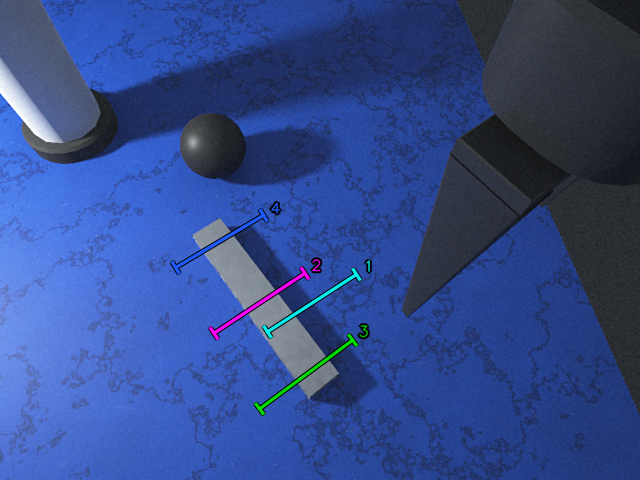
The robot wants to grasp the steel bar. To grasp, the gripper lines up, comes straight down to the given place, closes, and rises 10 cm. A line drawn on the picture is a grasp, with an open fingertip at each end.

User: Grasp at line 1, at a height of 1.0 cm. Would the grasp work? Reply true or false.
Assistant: false
